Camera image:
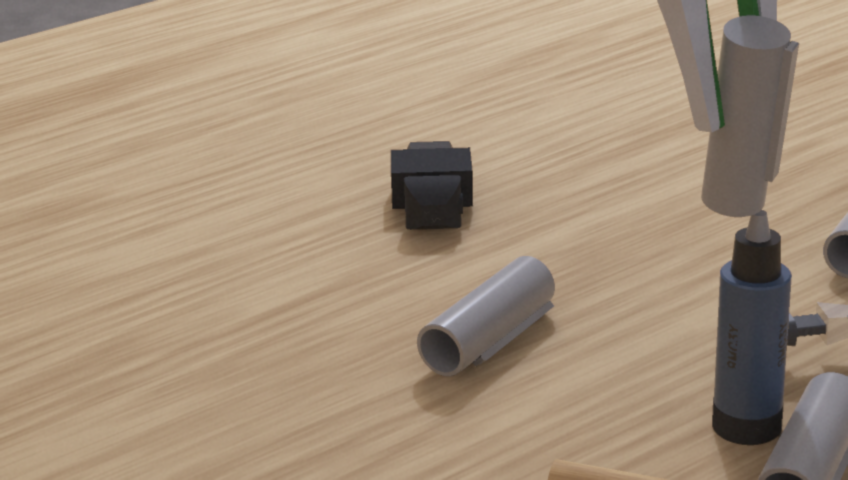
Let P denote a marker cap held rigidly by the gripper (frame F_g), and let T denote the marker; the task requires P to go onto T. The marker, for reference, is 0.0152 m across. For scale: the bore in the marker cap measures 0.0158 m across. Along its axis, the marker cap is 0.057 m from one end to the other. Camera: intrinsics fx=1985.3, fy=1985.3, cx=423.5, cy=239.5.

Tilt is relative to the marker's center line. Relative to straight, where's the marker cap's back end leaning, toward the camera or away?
It's leaning toward the camera.

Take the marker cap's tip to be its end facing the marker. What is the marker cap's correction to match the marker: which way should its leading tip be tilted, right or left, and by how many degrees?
Right, 4 degrees

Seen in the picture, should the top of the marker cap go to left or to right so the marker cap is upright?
left

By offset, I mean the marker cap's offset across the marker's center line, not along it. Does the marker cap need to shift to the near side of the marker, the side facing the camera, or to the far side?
near

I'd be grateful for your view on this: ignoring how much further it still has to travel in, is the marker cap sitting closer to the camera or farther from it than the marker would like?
farther

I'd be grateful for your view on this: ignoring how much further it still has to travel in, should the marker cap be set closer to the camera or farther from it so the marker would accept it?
closer

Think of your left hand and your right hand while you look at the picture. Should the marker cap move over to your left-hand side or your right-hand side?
It should move over to the right-hand side.

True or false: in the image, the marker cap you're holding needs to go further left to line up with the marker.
False

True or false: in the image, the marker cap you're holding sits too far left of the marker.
True
